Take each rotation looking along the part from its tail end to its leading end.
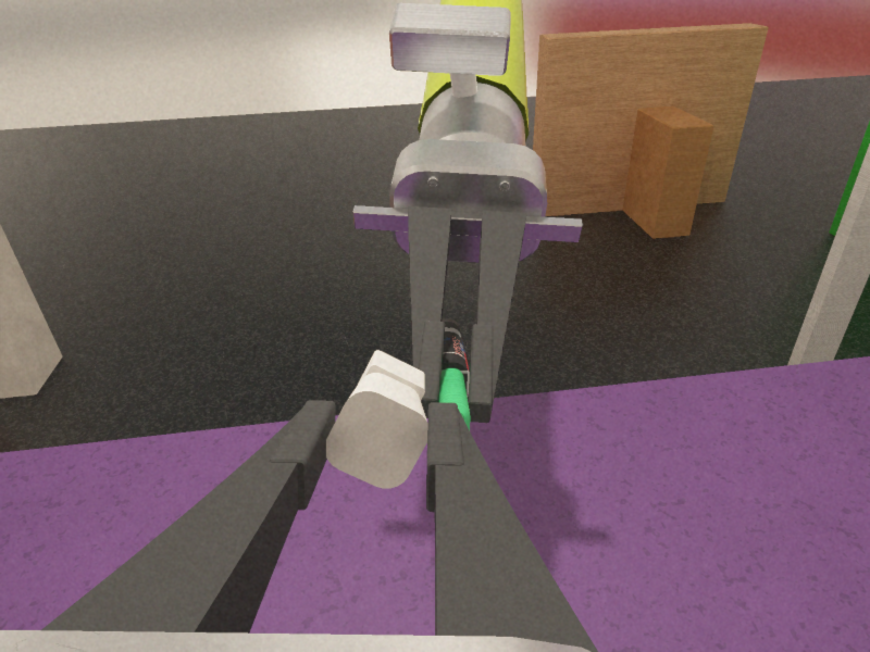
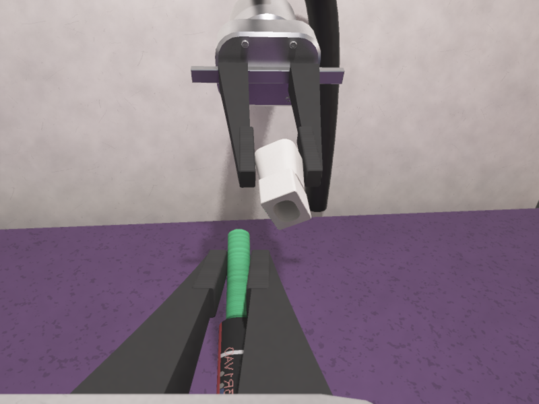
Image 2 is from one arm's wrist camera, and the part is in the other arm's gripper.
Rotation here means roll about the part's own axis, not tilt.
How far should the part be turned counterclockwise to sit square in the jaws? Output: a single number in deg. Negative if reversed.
+26.5

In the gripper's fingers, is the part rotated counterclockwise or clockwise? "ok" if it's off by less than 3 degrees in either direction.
clockwise
